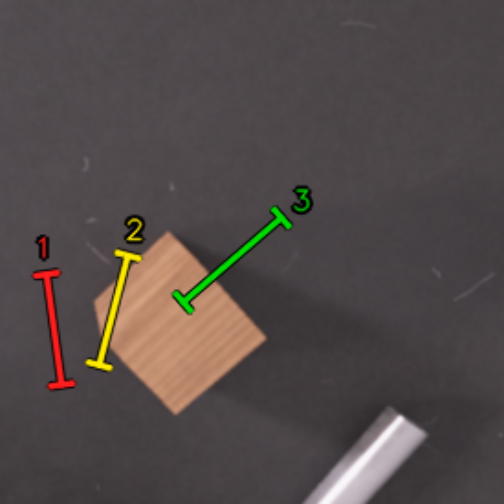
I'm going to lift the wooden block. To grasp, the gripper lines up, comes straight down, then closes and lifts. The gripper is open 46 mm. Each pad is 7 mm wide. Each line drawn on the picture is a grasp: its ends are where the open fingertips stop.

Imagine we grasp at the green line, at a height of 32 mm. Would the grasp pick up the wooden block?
No
